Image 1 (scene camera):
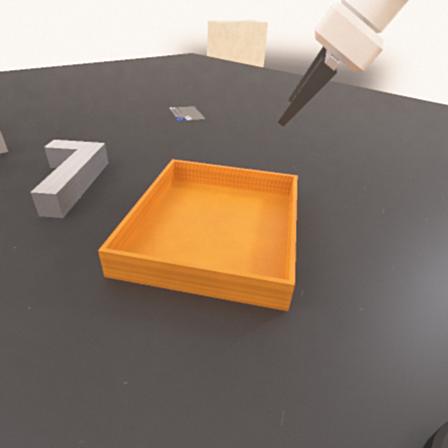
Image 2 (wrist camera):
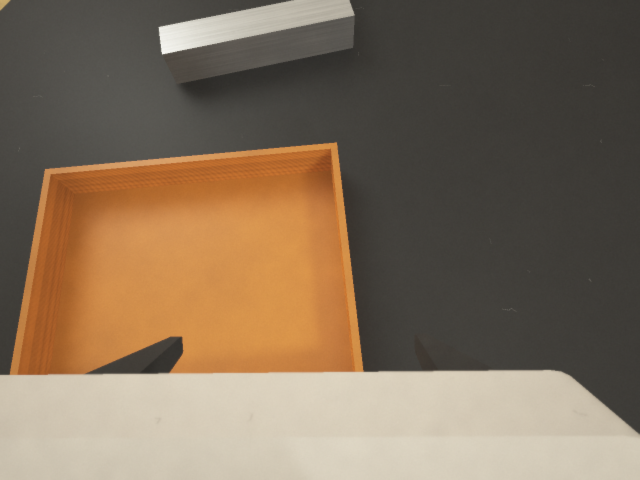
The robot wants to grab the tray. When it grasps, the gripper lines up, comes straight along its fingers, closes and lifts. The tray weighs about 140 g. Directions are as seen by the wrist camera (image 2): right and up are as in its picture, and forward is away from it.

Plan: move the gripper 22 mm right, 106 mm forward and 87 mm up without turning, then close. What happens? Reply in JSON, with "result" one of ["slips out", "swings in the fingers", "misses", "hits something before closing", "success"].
{"result": "misses"}
